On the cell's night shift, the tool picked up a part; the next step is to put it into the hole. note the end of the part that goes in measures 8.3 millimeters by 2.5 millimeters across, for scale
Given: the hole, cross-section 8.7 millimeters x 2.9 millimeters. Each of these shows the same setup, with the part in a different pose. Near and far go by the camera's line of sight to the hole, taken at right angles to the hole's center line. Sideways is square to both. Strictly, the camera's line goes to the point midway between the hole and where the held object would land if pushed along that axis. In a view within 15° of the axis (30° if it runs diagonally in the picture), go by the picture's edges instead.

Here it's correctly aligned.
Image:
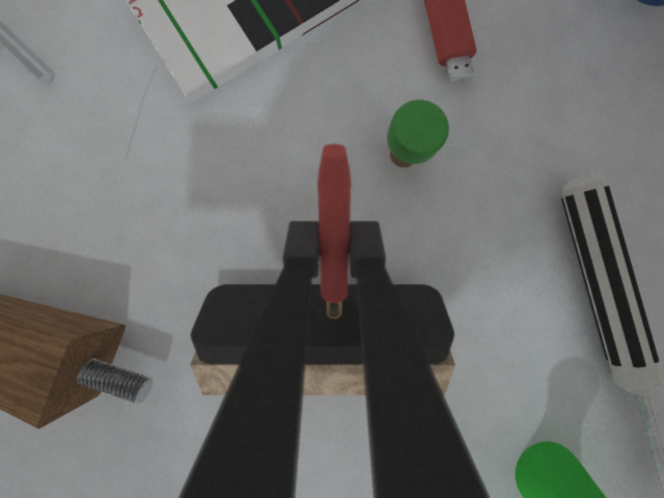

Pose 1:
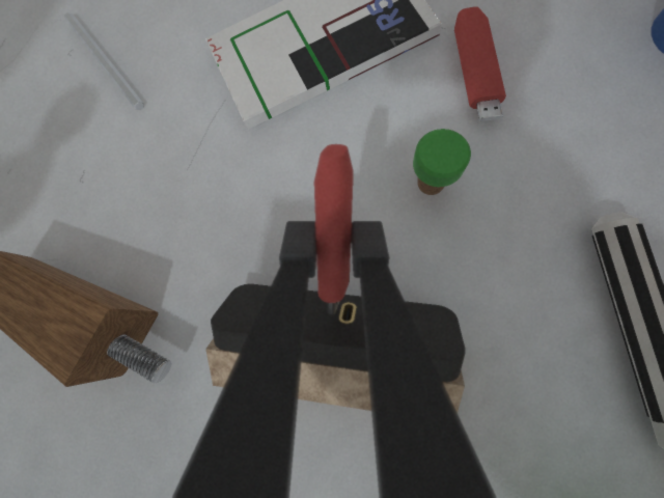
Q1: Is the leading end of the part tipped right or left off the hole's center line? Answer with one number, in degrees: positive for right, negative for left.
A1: 1
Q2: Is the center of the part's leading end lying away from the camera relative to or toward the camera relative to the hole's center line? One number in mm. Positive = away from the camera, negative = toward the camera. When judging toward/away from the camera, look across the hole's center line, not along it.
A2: -1.6
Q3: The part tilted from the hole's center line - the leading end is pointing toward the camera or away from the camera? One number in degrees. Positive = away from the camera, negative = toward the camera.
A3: 10
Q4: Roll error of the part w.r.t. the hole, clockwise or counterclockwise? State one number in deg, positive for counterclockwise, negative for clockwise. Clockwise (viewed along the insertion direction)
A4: -7
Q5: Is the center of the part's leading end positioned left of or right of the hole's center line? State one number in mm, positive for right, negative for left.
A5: -4.2

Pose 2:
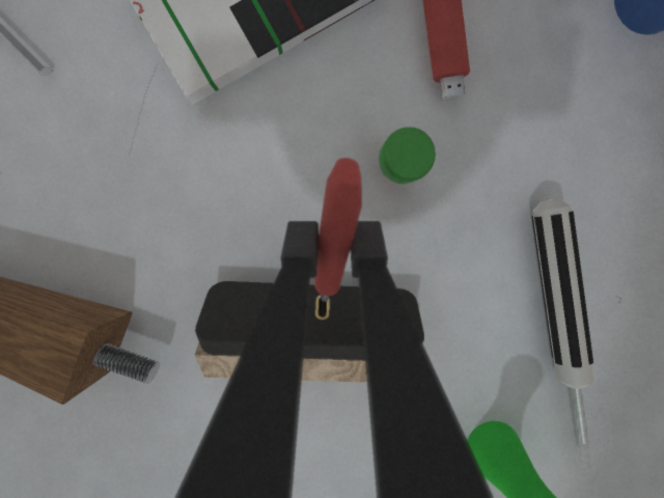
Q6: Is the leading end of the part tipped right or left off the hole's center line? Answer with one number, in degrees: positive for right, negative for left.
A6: -4
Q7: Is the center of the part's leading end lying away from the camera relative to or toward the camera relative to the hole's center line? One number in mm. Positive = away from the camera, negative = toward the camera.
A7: -1.6
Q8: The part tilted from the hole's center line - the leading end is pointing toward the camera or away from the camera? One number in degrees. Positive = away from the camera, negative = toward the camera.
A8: 8
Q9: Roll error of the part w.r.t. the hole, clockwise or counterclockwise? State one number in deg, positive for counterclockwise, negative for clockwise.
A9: 6
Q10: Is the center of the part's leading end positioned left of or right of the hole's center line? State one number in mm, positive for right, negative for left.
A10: 0.1

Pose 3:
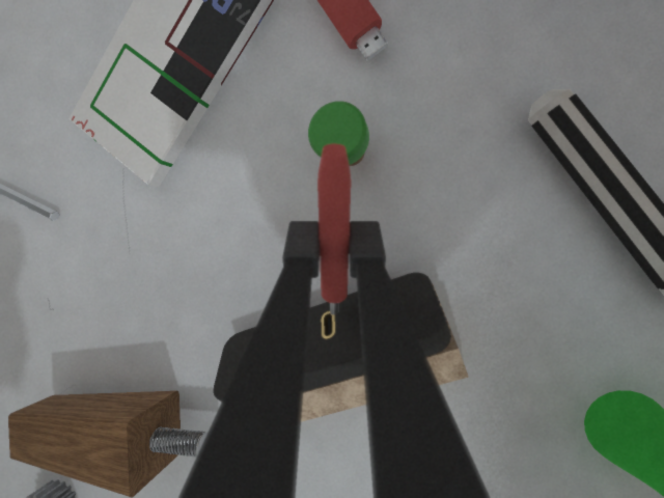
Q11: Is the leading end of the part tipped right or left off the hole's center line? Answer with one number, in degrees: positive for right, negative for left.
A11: -23
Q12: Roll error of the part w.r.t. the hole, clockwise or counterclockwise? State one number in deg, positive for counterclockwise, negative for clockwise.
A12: -2
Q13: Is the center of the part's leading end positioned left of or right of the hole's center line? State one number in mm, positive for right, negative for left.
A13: 4.8

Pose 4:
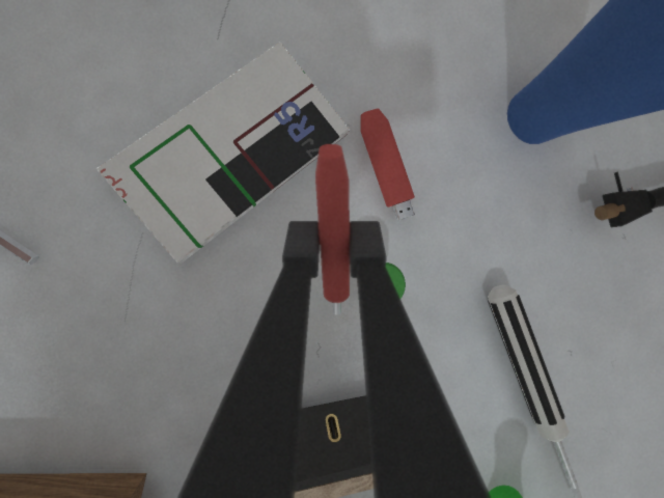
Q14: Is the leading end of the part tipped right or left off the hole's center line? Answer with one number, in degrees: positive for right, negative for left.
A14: 2
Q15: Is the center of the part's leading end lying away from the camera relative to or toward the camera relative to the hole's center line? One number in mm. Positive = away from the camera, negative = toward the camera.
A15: 10.5
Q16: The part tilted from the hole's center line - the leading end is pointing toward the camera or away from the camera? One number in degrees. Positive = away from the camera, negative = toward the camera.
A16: 0
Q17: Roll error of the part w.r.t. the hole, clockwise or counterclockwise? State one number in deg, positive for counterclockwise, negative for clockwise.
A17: -9
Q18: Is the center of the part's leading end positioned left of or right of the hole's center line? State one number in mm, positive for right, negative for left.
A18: 1.1

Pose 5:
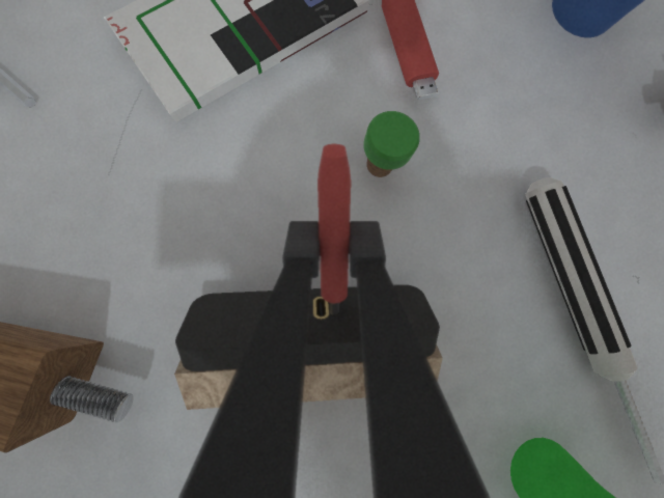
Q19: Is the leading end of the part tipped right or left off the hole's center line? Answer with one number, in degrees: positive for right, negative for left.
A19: 0
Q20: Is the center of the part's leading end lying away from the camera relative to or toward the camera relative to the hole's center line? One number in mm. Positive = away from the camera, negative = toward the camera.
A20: -0.6
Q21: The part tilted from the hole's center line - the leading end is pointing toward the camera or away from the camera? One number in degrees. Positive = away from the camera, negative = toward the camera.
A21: 6
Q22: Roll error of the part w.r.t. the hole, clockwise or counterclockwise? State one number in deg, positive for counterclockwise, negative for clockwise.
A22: -4
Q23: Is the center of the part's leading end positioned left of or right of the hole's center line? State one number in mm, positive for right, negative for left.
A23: 4.1

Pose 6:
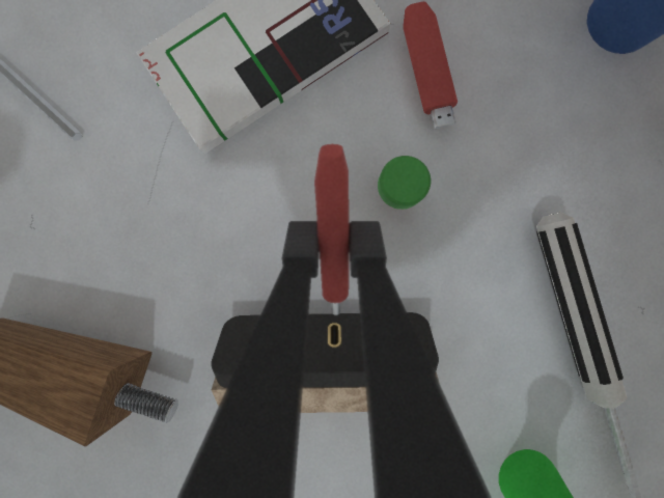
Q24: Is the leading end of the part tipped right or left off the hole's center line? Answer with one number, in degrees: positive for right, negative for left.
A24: 0
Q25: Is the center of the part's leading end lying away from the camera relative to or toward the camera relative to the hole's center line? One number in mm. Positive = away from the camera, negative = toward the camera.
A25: -4.3
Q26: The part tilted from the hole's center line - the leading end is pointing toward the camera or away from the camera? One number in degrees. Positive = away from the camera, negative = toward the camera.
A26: 0
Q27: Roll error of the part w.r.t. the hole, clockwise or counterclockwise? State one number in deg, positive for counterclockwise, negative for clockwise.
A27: -4
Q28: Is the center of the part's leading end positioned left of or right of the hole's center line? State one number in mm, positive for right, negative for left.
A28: 1.1

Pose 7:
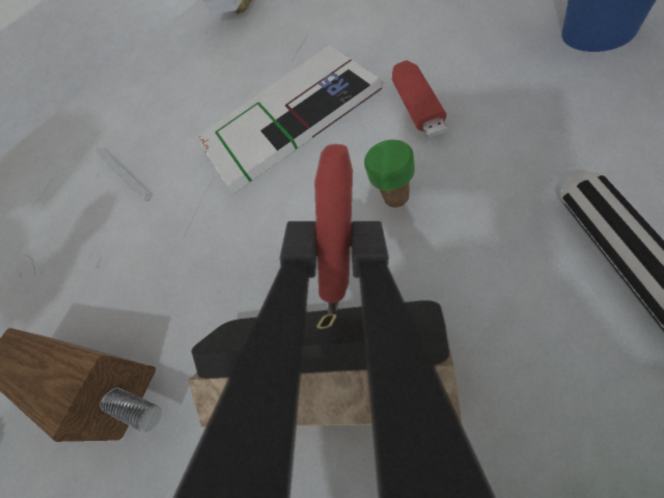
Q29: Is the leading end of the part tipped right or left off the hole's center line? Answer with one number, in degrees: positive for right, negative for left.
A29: -7
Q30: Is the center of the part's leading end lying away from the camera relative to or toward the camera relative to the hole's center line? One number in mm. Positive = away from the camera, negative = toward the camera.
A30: 0.3
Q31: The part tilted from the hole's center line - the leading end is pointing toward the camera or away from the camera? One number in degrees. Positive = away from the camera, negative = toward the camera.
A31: 28
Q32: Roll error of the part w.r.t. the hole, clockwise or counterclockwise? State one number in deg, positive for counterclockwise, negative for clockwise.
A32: -4
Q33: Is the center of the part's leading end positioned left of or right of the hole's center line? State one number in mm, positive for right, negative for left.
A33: 3.1
